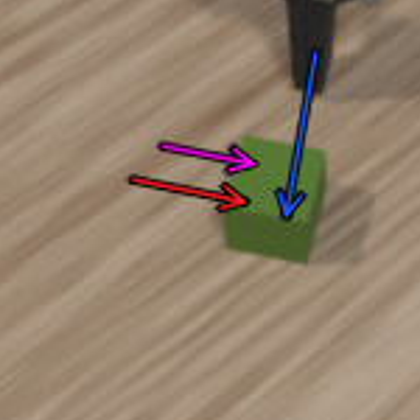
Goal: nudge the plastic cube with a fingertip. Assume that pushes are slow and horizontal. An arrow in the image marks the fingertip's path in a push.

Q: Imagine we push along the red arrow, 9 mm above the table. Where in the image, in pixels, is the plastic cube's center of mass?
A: [275, 200]

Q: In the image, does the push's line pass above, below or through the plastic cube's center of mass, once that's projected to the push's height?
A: Through it

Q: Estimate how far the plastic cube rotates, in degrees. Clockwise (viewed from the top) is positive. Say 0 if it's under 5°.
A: 0
